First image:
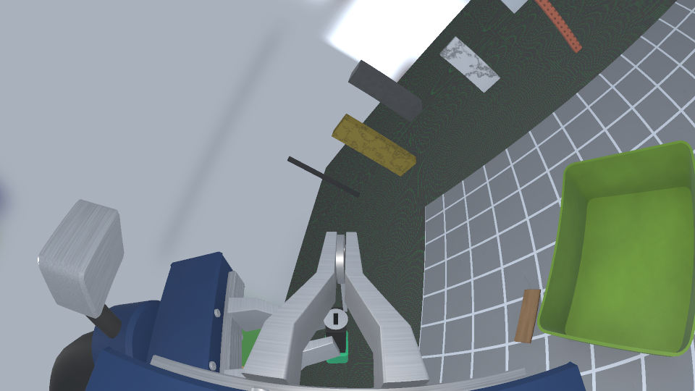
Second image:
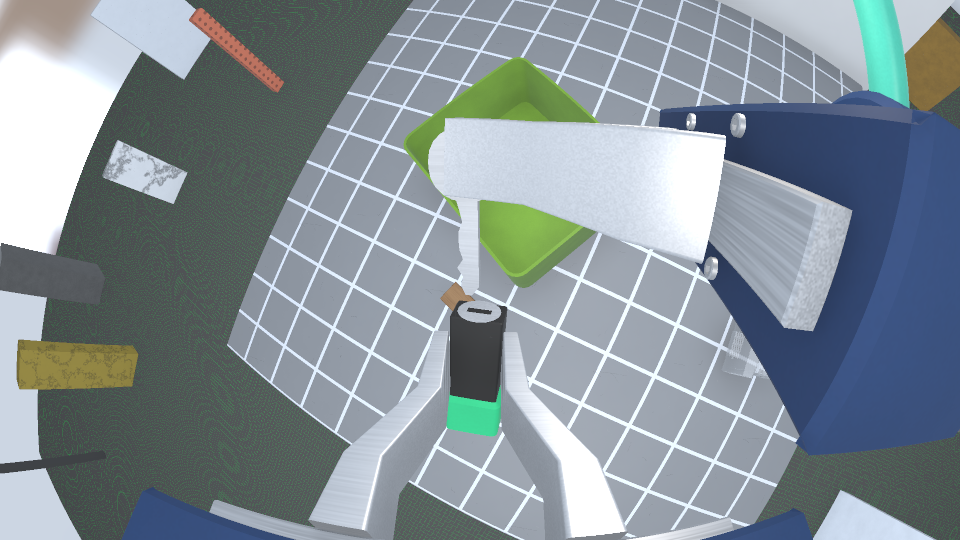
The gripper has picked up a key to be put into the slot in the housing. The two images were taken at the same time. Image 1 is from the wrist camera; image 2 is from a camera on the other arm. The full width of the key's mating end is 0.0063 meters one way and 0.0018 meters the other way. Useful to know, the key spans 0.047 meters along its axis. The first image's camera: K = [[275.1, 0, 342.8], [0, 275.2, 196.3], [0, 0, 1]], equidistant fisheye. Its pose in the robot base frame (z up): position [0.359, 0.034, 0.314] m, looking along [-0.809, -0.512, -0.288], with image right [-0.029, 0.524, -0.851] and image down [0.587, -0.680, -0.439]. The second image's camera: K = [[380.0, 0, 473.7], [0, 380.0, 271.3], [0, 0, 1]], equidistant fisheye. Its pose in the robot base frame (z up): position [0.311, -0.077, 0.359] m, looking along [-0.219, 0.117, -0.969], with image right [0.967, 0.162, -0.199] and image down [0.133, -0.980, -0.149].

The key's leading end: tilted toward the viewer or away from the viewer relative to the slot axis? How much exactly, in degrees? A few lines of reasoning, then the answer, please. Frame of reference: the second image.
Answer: Leading end at (469, 293)
20 mm back along its center line: (467, 228)
If it were straight, that would be at (471, 227)
The difference has a component of 1.0 px toward the viewer
At about 1.11 px/mm, that's 1.0 / 1.11 = 0.9 mm
Its rear end leans asin(0.9 / 20) = 3° that way, so its leading end points away from the viewer
Final answer: Away, 3 deg
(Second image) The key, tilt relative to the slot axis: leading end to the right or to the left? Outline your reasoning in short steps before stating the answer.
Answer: Leading end at (469, 293)
20 mm back along its center line: (467, 228)
If it were straight, that would be at (471, 227)
The difference has a component of 4.0 px to the left
At about 3.7 px/mm, that's 4.0 / 3.7 = 1.1 mm
Its rear end leans asin(1.1 / 20) = 3° that way, so its leading end points to the right
Final answer: Right
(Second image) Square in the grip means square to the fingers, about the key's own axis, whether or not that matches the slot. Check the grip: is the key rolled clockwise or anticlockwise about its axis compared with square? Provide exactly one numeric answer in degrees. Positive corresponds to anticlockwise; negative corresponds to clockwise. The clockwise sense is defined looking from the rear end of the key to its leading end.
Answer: 0
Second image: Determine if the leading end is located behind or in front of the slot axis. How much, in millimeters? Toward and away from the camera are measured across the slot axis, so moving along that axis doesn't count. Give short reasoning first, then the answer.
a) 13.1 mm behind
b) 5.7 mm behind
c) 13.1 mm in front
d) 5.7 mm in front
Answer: The second image: leading end at (469, 293), slot at (479, 311)
The first image: leading end at (345, 309), slot at (335, 319)
Let g be the gap along the axis, d the offset away from the second image's camera, and s the offset to the right in the second image
s ≈ -3.0 mm
In the second image it looks 5.0 mm out along the axis: 0.87 g + 0.5 d + 0.01 s = 5.0
In the first image it looks 5.2 mm across the axis (right is positive): 0.99 d + 0.16 s = 5.2
Solving: g = 2.5 mm, d = 5.7 mm
Final answer: b
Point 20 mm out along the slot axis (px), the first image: (334, 297)
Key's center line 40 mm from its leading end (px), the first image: (341, 255)
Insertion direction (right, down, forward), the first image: [0.00, 0.81, 0.59]
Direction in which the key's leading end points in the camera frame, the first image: [0.05, 0.83, 0.55]
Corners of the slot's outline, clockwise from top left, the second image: (468, 307), (492, 310), (490, 314), (466, 311)
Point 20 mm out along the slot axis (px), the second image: (482, 244)
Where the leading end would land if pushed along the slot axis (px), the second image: (469, 301)
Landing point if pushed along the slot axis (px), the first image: (345, 312)
